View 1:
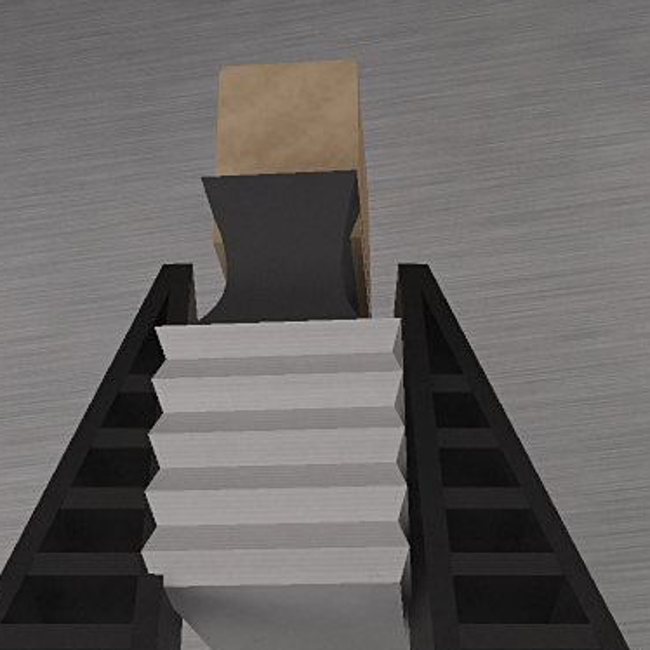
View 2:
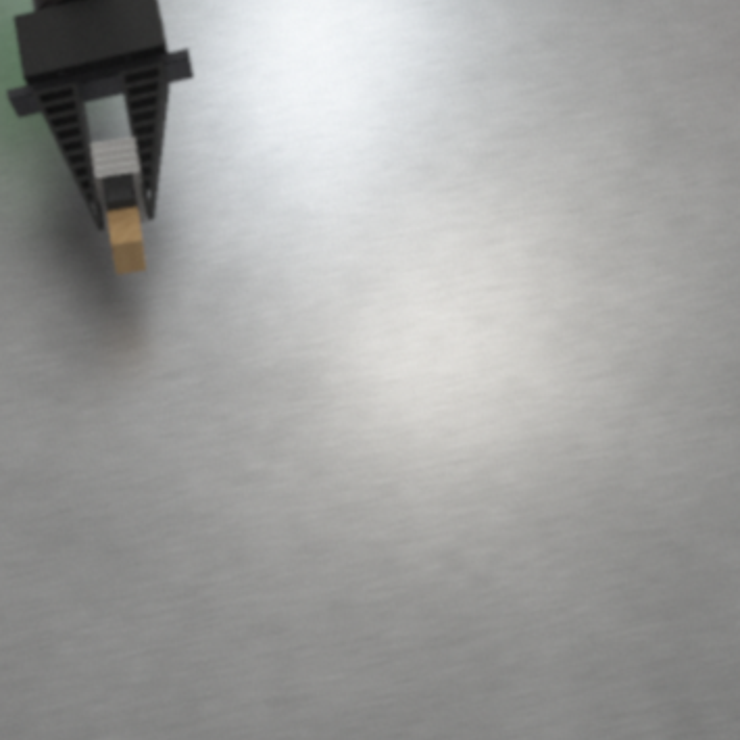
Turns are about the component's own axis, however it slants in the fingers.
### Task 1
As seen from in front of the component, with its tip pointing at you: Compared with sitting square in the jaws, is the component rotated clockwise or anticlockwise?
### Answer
clockwise
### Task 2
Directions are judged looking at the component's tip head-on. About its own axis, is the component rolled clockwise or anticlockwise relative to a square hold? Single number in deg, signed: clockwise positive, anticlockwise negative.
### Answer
6
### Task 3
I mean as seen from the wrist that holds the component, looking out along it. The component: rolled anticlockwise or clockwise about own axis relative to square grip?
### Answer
anticlockwise
